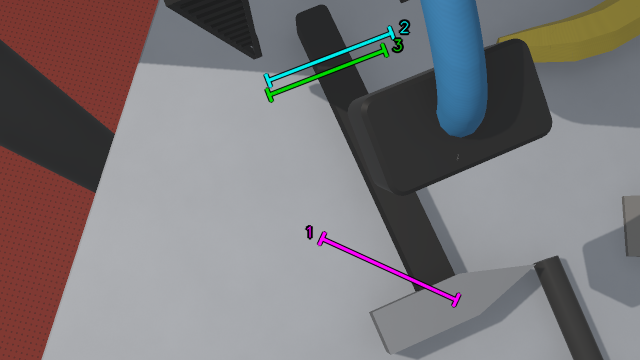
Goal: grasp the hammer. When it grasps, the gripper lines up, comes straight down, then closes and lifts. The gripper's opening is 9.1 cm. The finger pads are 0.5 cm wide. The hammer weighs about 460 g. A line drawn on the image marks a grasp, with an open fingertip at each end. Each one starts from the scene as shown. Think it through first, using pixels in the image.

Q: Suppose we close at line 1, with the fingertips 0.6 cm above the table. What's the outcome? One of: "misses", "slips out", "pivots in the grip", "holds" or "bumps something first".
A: Open fingertips: (322, 238) and (456, 300)
Way in: a finger hits the hammer at (463, 303).
Answer: bumps something first

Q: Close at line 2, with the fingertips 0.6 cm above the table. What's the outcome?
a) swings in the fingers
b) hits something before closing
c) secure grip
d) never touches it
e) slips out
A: Open fingertips: (268, 80) and (391, 33)
Way in: clear.
The fingers overlap it by 1.3 cm from their tips.
Width at the pads: 2.2 cm
Once gripped, the pads press on it head-on.
Weight: about 460 g
Center of mass: (431, 285), 16.5 cm horizontally from the middle of where it's gripped
That's more twist than the pads can resist.
Answer: a
